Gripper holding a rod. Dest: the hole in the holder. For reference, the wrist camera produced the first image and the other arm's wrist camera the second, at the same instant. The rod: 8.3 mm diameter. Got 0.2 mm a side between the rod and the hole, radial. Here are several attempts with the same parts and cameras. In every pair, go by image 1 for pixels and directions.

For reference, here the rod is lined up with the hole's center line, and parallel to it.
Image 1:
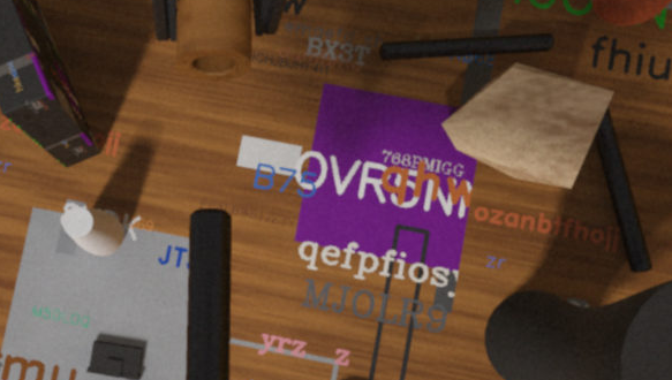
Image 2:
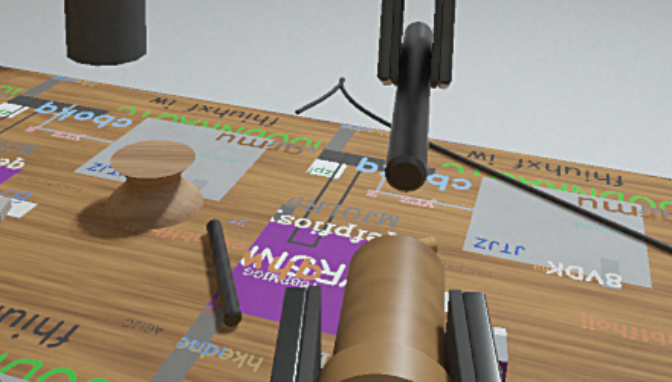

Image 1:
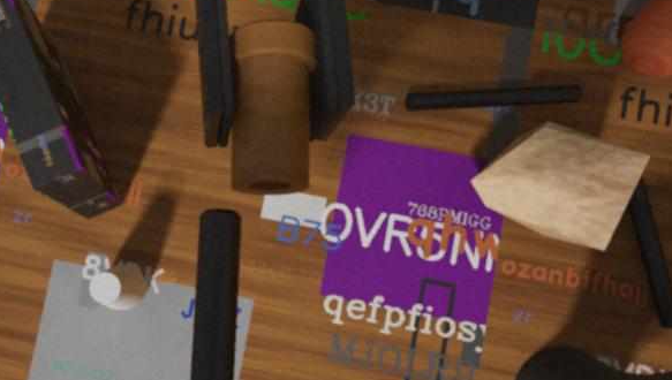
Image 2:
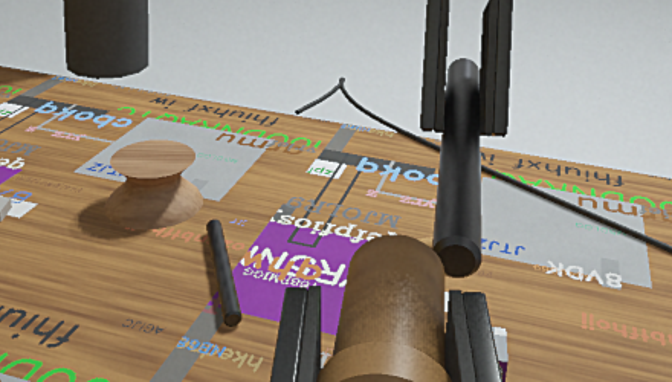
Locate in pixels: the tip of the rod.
[221, 211]
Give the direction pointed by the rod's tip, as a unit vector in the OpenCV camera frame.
[0.06, -0.99, 0.13]

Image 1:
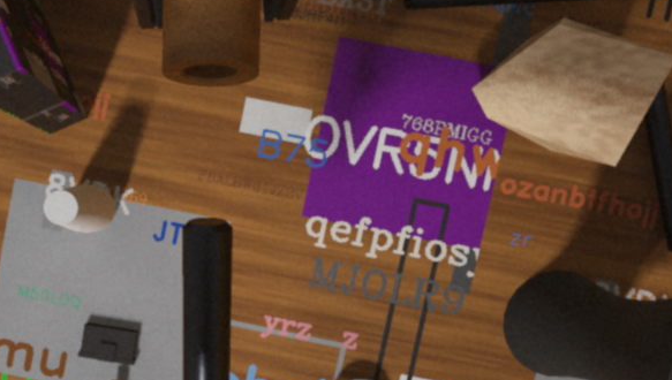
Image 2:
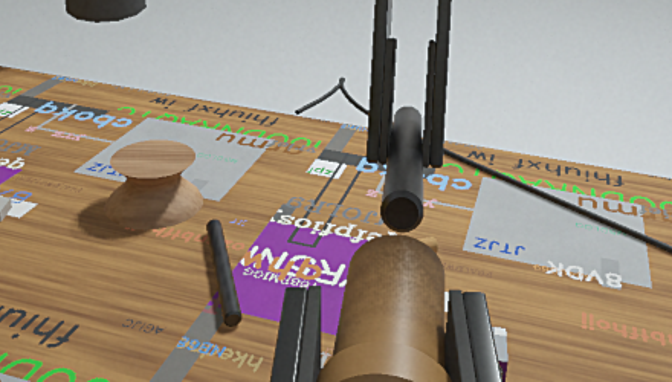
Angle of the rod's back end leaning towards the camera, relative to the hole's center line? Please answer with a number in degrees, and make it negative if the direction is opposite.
-14.1
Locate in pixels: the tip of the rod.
[207, 221]
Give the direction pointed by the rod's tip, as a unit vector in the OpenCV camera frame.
[0.00, -0.97, -0.24]
